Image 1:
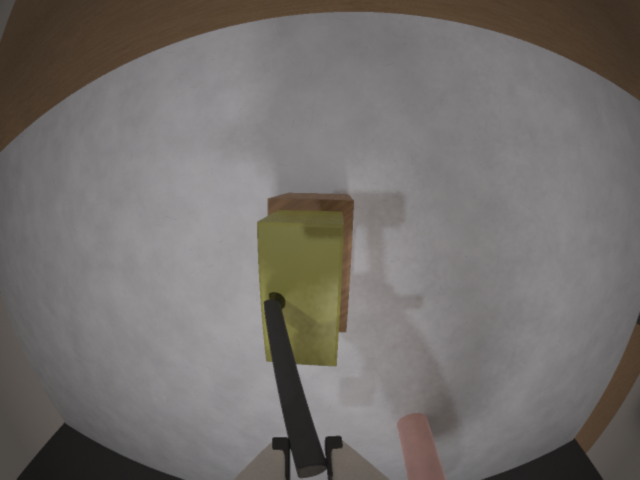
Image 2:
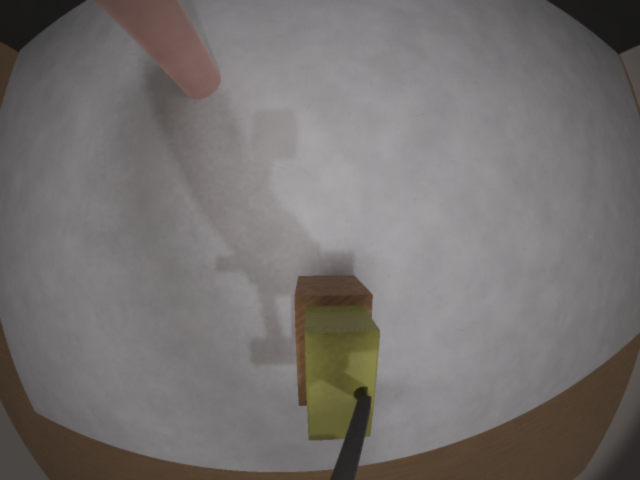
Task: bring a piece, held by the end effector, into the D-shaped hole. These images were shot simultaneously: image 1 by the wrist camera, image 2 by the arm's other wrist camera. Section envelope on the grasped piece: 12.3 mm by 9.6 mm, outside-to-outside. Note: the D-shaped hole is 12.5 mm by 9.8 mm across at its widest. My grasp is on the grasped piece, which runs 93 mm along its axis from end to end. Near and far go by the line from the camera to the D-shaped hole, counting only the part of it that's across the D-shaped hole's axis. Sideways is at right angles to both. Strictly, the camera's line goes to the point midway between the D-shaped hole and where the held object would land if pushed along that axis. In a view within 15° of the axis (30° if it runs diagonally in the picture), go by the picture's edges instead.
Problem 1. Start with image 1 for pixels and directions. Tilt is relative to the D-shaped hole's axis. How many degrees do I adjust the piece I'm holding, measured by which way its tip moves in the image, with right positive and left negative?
19.8°
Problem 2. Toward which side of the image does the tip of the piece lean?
Left
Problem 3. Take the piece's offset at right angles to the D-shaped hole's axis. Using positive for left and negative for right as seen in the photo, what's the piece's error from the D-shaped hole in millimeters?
+1 mm
